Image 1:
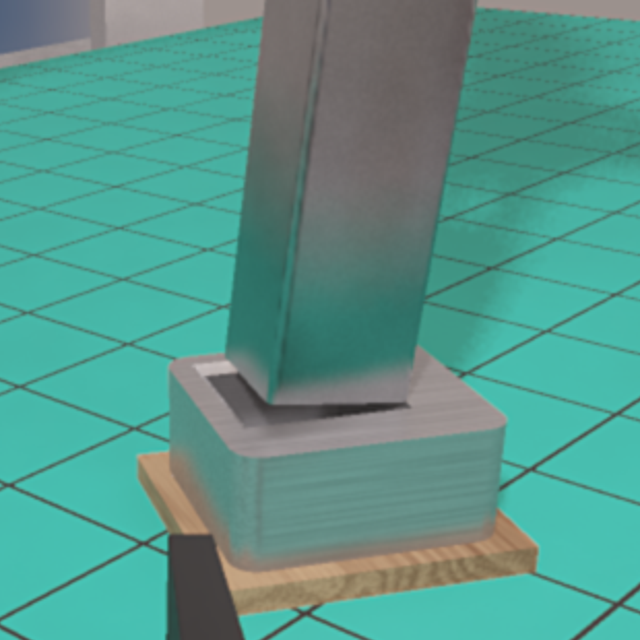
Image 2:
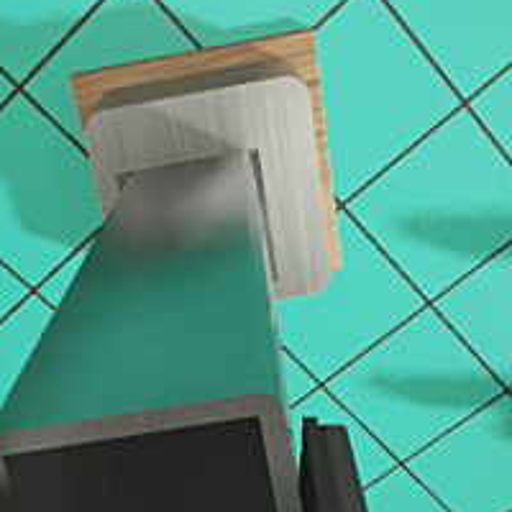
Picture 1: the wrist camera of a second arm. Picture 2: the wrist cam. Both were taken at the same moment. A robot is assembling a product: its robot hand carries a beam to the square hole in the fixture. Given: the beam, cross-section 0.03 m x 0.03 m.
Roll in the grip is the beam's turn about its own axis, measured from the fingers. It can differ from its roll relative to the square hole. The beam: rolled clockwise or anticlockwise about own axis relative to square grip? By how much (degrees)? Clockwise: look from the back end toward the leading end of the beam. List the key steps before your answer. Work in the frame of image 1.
Across its leading end, its midline runs from [244, 378] to [380, 375]
Square in the fingers, that would run from [241, 373] to [384, 380]
So it's rolled about 10° anticlockwise
Final answer: 10° anticlockwise

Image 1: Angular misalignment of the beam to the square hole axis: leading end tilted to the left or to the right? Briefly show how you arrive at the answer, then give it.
Leading end at [313, 376]
50 mm back along its center line: [348, 129]
If it were straight, that would be at [324, 130]
The difference has a component of 24.9 px to the right
At about 5.34 px/mm, that's 24.9 / 5.34 = 4.7 mm
Its back end leans asin(4.7 / 50) = 5° that way, so its leading end points to the left
Final answer: left

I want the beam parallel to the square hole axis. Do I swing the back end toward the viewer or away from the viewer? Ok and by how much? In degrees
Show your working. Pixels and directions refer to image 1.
Leading end at [313, 376]
50 mm back along its center line: [348, 129]
If it were straight, that would be at [324, 130]
The difference has a component of 2.4 px away from the viewer
At about 1.15 px/mm, that's 2.4 / 1.15 = 2.1 mm
Its back end leans asin(2.1 / 50) = 2° that way, so its leading end points toward the viewer
Final answer: 2° toward

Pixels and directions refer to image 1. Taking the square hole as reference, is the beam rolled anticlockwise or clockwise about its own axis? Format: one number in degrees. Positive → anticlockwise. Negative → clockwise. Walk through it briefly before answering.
Across its leading end, its midline runs from [244, 378] to [380, 375]
Matched to the square hole, that would run from [243, 377] to [380, 375]
So it's rolled about 1° anticlockwise
Final answer: 1

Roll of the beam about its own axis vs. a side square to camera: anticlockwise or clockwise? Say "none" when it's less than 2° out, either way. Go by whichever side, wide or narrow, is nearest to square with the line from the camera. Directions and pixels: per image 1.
anticlockwise
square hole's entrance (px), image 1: [298, 385]
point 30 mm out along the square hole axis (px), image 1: [303, 243]
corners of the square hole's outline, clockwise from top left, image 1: [204, 367], [341, 351], [399, 405], [249, 423]
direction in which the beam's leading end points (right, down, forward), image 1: [-0.07, 0.90, 0.44]
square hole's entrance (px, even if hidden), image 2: [199, 229]
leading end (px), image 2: [200, 220]
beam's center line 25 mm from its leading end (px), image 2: [196, 249]
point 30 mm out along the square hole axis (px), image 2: [197, 278]
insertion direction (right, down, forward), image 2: [0.01, -0.47, 0.88]
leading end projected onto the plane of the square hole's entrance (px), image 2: [200, 218]
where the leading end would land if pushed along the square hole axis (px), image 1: [312, 385]

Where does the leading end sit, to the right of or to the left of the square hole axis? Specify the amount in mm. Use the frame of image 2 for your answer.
0.2 mm right

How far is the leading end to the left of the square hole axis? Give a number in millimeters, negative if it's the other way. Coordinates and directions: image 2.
-0.2
